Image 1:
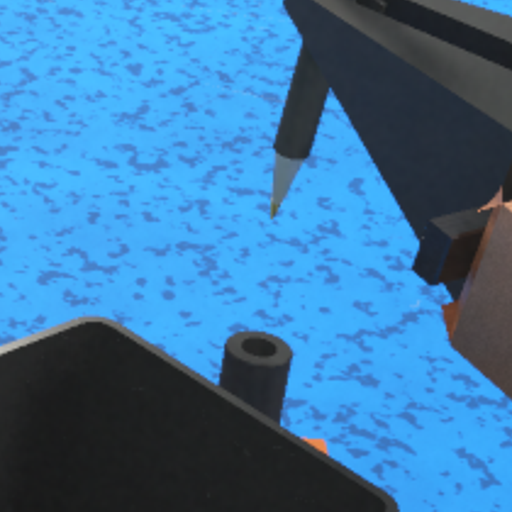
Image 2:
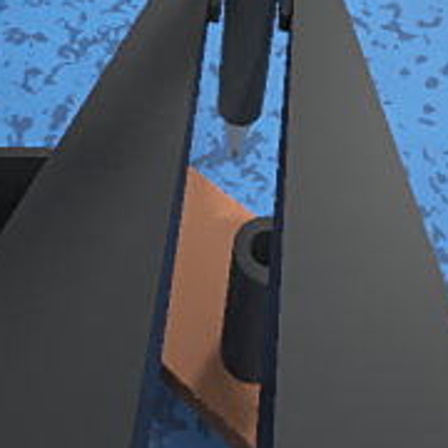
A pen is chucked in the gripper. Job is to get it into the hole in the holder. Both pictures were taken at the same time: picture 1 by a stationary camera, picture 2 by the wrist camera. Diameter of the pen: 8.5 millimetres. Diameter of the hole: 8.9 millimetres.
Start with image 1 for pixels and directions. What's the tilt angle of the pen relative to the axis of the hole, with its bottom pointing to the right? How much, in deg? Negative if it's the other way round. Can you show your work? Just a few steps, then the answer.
Bottom at (271, 218)
30 mm back along its center line: (304, 106)
If it were straight, that would be at (292, 97)
The difference has a component of 12.7 px to the right
At about 4.62 px/mm, that's 12.7 / 4.62 = 2.7 mm
Its rear end leans asin(2.7 / 30) = 5° that way, so its bottom points to the left
So: -5

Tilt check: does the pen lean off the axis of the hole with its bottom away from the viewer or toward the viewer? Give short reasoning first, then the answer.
If it were straight, the pen would be seen about 64° from end-on
It's seen about 58° from end-on
Its rear end leans 64 - 58 = 6° toward the viewer, so its bottom points away from the viewer
So: Away

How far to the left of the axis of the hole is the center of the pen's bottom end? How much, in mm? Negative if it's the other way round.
2.3

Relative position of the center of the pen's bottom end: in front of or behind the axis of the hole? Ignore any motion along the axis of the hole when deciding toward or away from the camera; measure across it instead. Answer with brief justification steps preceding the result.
Image 1: bottom at (271, 218), hole at (259, 347)
Image 2: bottom at (234, 156), hole at (269, 248)
Let g be the gap along the axis, d the offset away from image 1's camera, and s the offset to the right in image 1
s ≈ -2.3 mm
In image 1 it looks 29.4 mm out along the axis: 0.86 g + 0.51 d = 29.4
In image 2 it looks -9.7 mm across the axis (right is positive): 0.62 d + 0.79 s = -9.7
Solving: g = 41.7 mm, d = -12.7 mm
So: In front

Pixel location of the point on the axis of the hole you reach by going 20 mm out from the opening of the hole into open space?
(271, 276)

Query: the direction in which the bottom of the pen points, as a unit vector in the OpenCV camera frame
[-0.15, 0.80, 0.58]

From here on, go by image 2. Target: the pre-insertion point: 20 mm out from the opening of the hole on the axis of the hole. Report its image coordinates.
(278, 195)

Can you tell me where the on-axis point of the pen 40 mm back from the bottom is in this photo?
(247, 35)

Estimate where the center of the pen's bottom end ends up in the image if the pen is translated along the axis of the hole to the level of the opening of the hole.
(220, 274)

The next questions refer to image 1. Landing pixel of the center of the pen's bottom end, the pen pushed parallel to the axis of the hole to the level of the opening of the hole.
(244, 372)

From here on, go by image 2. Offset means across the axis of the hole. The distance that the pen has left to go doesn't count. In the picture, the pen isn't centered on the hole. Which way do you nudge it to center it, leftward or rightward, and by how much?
Rightward, 10.1 mm
